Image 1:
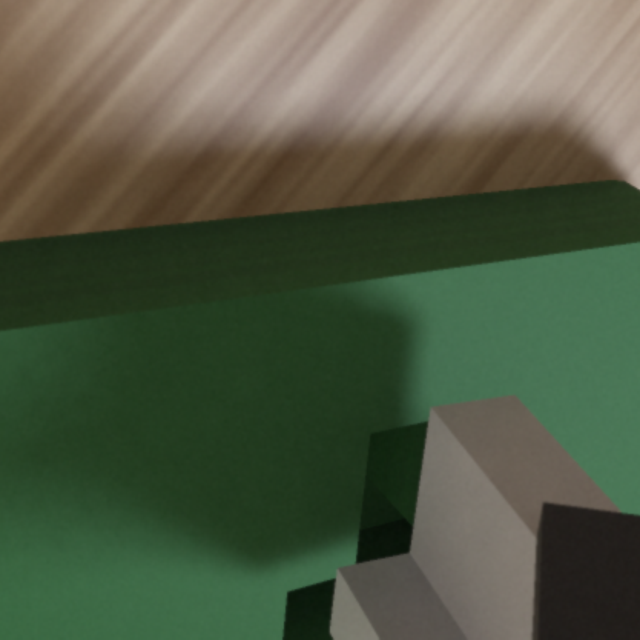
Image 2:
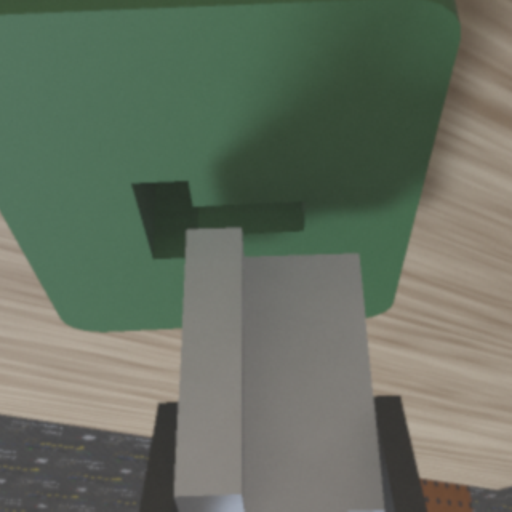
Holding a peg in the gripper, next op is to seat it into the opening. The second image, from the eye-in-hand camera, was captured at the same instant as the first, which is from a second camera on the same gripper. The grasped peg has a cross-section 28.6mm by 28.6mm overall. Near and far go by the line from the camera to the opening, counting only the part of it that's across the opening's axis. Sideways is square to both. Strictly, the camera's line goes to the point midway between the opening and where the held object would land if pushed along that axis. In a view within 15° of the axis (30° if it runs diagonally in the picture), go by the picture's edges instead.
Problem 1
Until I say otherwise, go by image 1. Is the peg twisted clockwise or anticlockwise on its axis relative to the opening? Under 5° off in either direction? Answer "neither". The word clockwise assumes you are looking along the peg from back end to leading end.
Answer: neither
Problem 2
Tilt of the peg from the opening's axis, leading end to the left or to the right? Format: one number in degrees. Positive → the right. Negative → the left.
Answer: +5
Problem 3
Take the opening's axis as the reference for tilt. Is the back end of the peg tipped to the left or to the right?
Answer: left
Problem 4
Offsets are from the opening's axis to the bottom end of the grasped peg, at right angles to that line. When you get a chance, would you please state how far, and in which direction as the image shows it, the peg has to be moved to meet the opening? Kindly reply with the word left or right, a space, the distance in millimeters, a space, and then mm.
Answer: left 6.6 mm
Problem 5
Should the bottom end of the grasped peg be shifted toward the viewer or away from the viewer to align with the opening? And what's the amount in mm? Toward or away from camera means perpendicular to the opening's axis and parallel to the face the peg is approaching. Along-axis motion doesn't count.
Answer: Away, 6.1 mm
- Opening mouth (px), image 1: (399, 526)
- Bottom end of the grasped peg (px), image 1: (457, 506)
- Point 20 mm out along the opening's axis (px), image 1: (484, 621)
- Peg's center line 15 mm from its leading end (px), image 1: (515, 583)
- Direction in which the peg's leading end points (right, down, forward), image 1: [-0.51, -0.38, 0.78]
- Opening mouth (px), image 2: (223, 220)
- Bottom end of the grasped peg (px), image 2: (275, 272)
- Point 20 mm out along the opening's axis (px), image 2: (225, 326)
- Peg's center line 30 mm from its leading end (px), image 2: (280, 442)
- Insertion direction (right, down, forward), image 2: [-0.05, -0.83, 0.56]
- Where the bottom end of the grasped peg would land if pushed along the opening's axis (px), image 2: (273, 221)
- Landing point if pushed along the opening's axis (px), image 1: (415, 463)
